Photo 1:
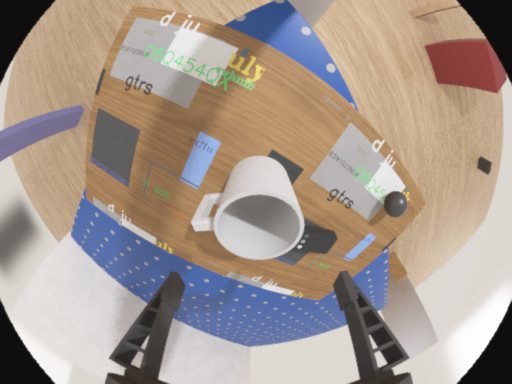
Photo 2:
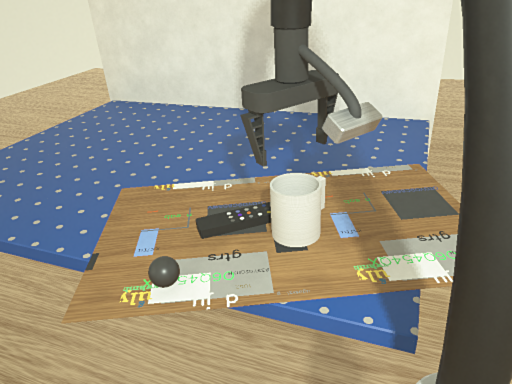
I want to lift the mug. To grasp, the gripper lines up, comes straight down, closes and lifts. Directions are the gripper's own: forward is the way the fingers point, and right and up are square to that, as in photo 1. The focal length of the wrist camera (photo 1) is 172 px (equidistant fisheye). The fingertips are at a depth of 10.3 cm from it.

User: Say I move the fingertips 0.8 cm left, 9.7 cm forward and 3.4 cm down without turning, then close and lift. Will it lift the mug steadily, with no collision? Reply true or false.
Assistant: false

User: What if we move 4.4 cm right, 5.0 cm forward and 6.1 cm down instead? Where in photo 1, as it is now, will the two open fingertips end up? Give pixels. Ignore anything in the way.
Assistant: [249, 274] and [341, 267]

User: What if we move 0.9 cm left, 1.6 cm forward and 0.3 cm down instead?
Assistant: [179, 263] and [318, 265]
